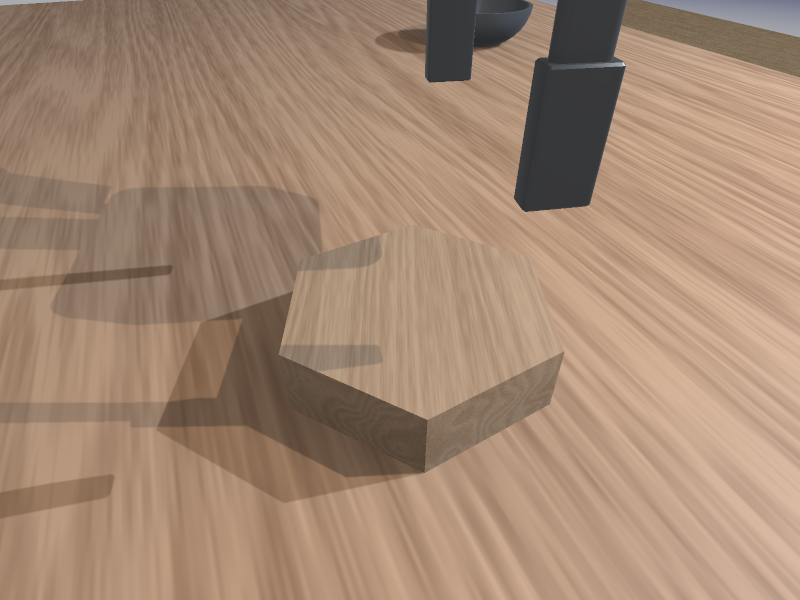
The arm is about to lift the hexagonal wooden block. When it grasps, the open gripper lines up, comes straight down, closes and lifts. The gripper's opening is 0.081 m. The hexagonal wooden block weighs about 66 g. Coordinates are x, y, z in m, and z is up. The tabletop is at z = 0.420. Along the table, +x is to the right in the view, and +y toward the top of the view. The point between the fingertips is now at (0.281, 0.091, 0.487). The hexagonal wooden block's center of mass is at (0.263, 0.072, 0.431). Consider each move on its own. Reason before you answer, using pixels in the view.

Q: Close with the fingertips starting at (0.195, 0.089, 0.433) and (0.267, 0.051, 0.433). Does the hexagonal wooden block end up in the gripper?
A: Open fingertips: (214, 288) and (433, 373)
Their height above the table: 0.013 m
Way in: a finger hits the hexagonal wooden block at (426, 368).
Answer: No.

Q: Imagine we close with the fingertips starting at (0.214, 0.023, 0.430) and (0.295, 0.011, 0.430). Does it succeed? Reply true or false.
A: Open fingertips: (221, 468) and (566, 515)
Their height above the table: 0.010 m
Way in: clear.
Between the pads: nothing. They close 0.006 m to the side of it.
Answer: false
